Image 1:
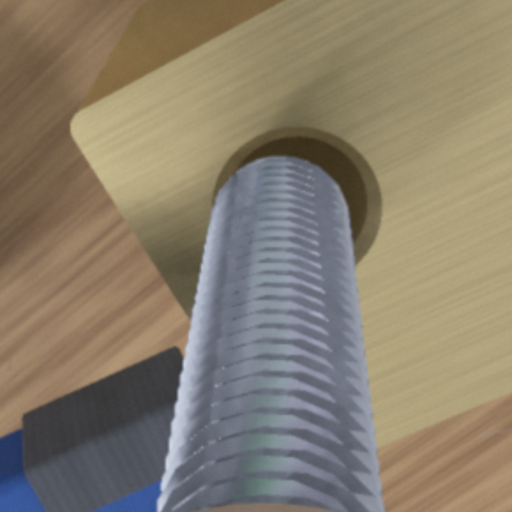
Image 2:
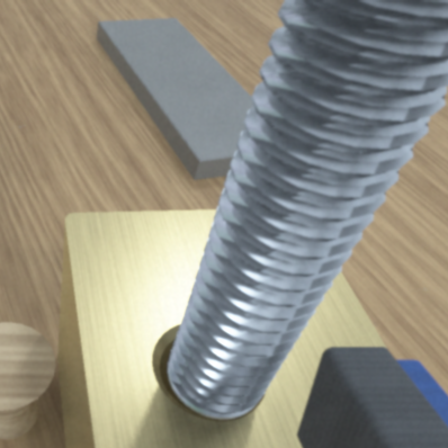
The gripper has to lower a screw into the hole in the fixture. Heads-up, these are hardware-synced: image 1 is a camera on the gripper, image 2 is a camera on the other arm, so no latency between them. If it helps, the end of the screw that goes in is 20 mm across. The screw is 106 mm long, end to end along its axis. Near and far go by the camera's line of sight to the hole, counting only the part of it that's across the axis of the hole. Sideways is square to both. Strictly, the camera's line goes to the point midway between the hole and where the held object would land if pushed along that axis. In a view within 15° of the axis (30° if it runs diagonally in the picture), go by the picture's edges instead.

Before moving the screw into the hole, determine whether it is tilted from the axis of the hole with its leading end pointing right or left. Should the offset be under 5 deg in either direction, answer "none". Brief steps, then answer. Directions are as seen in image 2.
Leading end at [213, 377]
50 mm back along its center line: [303, 178]
If it were straight, that would be at [313, 181]
The difference has a component of 9.6 px left
At about 7.91 px/mm, that's 9.6 / 7.91 = 1.2 mm
Its rear end leans asin(1.2 / 50) = 1° that way, so its leading end points right
Final answer: none
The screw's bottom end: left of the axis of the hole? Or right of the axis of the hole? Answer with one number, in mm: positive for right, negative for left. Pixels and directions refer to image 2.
1.7
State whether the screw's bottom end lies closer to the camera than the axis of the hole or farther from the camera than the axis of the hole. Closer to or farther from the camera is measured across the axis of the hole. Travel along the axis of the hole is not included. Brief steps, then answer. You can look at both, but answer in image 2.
Image 2: leading end at [213, 377], hole at [209, 367]
Image 1: leading end at [280, 220], hole at [297, 210]
Let g be the gap along the axis, d the offset away from image 2's camera, and s the offset to the right in image 2
s ≈ 1.7 mm
In image 2 it looks -1.5 mm out along the axis: 0.59 g + 0.81 d - 0.01 s = -1.5
In image 1 it looks -2.3 mm across the axis (right is positive): 0.99 d - 0.17 s = -2.3
Solving: g = 0.3 mm, d = -2.0 mm
Final answer: Closer
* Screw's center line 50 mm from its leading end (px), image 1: [275, 394]
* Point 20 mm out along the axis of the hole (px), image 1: [296, 269]
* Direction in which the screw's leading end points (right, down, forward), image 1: [0.00, -0.51, 0.86]
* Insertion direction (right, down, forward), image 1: [0.00, -0.53, 0.85]
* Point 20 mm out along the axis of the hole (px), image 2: [237, 308]
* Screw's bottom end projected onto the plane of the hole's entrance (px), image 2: [213, 378]
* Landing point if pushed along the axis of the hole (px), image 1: [280, 219]
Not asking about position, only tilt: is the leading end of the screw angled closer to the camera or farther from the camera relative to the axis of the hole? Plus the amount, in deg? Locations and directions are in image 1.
Farther, 1 deg
